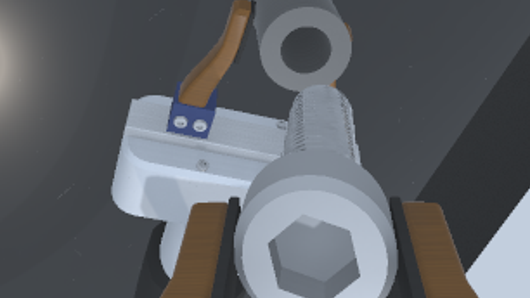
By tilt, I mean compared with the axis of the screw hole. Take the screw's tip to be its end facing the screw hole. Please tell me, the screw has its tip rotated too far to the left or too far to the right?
Too far to the right.
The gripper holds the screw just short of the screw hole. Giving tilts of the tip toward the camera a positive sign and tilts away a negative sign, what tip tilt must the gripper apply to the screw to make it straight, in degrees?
+14°
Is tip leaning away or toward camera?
away
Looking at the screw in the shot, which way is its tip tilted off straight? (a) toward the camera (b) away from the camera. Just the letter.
b
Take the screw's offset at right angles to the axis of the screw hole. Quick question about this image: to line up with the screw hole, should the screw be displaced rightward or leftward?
It should be displaced rightward.
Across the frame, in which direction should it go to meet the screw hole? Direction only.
right
